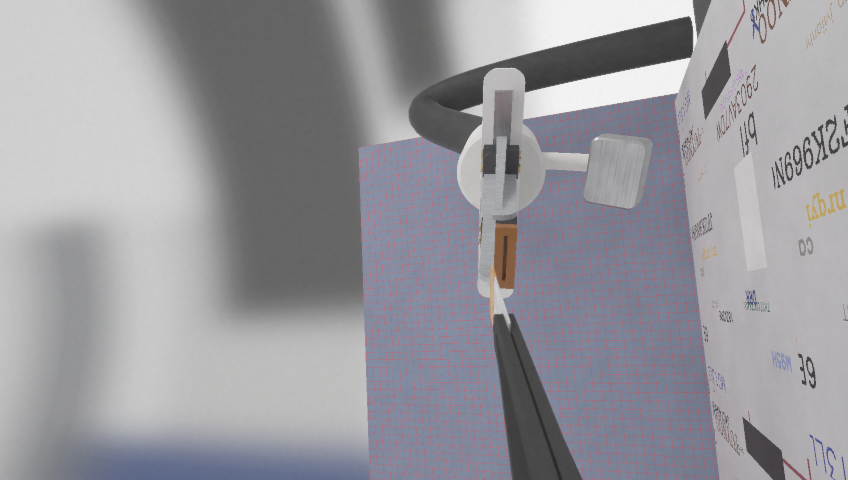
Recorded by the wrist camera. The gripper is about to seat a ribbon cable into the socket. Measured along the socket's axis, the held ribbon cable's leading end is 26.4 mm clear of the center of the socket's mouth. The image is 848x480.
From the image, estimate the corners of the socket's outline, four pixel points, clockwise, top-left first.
[504, 236], [507, 236], [505, 280], [502, 280]
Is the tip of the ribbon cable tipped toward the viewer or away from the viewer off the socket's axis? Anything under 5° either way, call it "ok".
ok
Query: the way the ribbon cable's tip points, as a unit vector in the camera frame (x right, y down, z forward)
[0.00, -0.36, 0.93]
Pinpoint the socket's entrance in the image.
[504, 258]
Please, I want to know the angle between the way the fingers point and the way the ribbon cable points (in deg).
0.0°
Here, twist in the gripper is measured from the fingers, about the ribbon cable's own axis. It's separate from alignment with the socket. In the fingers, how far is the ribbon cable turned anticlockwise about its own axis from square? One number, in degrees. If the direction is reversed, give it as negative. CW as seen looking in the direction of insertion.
0.0
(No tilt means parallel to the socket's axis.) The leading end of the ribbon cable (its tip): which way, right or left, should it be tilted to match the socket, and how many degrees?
Right, 8.7°
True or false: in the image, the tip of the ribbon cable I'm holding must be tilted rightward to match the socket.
True
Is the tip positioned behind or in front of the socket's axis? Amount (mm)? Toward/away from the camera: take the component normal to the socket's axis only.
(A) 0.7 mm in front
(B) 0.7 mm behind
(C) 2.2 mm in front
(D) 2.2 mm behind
D
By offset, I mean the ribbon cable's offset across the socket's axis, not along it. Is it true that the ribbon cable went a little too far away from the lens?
Yes
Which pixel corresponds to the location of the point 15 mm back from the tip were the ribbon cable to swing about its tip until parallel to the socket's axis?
[490, 308]
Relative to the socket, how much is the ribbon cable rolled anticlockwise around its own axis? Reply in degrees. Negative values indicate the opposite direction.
+1.3
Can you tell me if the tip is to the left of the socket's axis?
yes
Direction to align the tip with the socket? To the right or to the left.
right
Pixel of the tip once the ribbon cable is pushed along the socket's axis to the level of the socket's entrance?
[493, 263]
